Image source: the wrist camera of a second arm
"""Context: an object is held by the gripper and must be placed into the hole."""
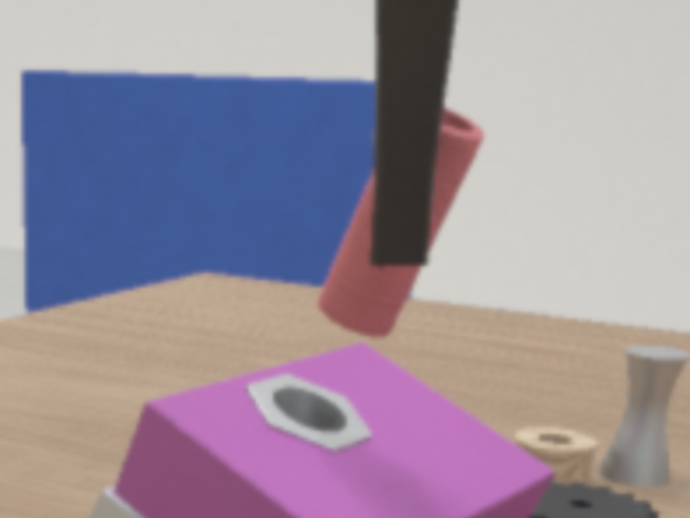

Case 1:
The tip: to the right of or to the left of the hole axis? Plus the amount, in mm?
0.4 mm right
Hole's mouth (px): x=310, y=409
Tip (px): x=354, y=316
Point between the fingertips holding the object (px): x=397, y=236
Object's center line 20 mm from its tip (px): x=390, y=237
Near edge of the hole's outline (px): x=302, y=425
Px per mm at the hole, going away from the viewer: 1.8
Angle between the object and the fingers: 21°
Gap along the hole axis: 26.1 mm
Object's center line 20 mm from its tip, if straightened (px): x=390, y=237
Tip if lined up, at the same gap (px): x=352, y=315
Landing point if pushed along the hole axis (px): x=311, y=409
